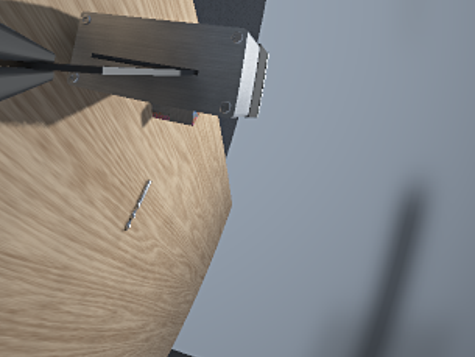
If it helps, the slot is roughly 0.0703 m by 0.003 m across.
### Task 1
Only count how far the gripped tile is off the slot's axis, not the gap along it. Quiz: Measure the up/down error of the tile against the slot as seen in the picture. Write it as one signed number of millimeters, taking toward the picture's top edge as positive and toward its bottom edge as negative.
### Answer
-4 mm
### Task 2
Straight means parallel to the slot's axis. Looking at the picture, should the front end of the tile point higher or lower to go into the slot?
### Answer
lower
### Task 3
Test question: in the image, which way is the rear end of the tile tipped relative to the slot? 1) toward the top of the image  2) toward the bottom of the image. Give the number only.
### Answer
2
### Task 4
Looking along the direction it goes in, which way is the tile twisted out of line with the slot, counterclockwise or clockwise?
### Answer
It's twisted 6° counterclockwise out of line.
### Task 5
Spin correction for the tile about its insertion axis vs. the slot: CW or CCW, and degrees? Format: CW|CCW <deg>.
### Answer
CW 6
